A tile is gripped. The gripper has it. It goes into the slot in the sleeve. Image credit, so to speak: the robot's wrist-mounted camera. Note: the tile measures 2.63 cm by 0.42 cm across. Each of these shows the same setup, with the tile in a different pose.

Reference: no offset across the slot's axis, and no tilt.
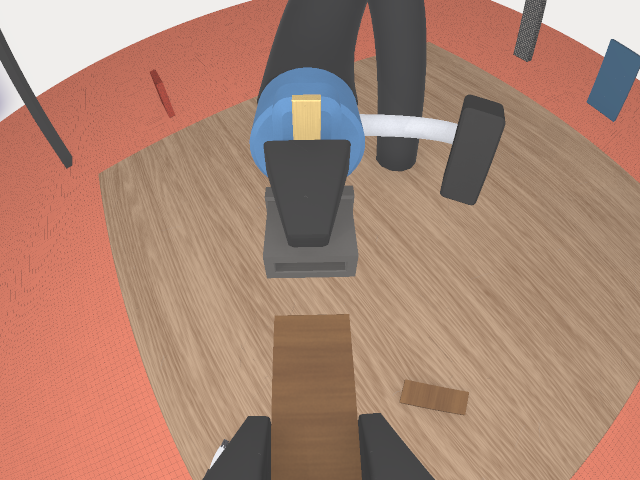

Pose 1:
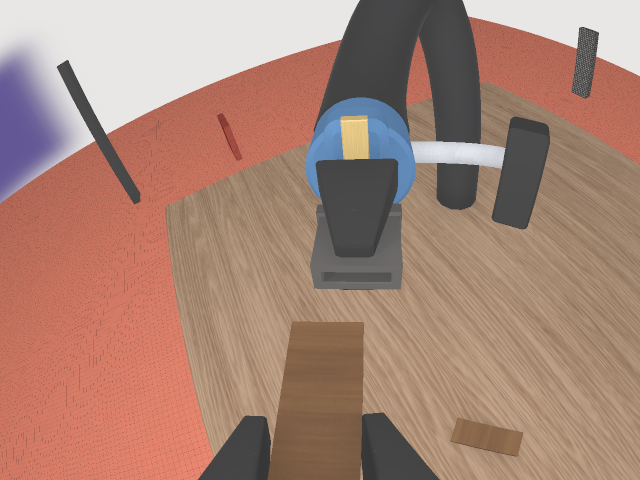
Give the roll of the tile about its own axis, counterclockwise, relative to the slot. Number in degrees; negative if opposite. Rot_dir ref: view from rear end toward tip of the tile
0
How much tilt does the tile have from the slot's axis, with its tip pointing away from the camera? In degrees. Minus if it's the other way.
0
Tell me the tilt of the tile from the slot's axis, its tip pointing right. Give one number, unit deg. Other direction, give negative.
-2
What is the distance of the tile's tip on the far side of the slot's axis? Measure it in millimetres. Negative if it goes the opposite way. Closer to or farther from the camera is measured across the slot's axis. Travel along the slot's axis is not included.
3.4
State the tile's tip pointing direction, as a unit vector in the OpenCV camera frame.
[0.08, -0.67, 0.74]
